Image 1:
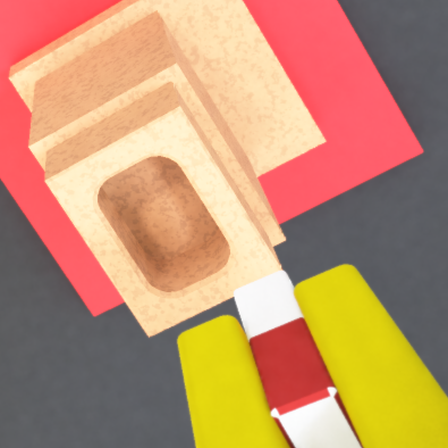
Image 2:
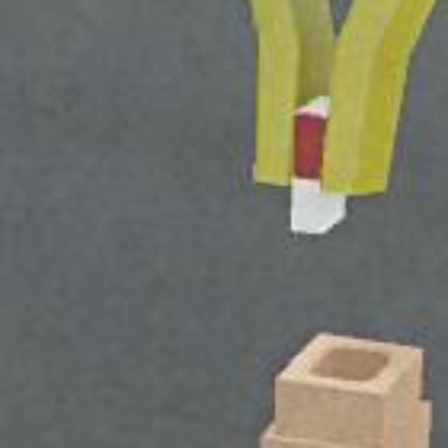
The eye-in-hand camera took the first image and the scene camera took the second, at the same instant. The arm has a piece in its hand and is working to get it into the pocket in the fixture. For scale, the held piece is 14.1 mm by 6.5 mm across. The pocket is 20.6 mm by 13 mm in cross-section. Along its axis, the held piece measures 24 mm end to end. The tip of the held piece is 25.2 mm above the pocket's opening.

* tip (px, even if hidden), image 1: (283, 325)
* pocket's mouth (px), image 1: (164, 227)
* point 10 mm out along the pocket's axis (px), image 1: (171, 260)
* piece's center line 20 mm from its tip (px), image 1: (324, 433)
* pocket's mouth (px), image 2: (350, 362)
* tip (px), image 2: (317, 224)
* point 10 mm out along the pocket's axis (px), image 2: (352, 314)
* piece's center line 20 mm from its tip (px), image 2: (321, 125)
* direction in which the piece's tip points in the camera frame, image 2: [-0.09, 0.89, 0.46]
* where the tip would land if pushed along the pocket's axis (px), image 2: (313, 346)
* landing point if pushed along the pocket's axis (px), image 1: (246, 230)
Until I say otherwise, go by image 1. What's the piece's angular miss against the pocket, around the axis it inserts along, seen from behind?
3 degrees clockwise
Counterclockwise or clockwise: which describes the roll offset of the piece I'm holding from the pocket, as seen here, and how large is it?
Clockwise, 3°.
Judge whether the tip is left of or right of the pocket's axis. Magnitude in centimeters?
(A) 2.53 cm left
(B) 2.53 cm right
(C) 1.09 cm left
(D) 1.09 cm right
D
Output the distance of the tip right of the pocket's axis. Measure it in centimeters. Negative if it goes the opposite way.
+1.09
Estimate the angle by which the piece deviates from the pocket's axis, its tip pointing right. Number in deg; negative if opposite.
0
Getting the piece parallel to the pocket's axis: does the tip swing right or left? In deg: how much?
0 degrees
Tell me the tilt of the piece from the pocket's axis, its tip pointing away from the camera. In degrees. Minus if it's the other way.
0
